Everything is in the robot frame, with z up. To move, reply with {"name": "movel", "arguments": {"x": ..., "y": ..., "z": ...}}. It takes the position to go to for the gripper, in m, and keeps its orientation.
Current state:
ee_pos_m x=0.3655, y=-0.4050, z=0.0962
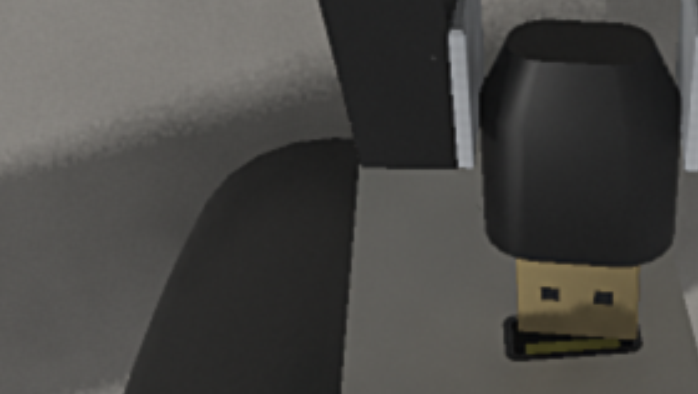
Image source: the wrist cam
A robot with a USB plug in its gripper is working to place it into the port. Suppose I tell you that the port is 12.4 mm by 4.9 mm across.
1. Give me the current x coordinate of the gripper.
0.3655
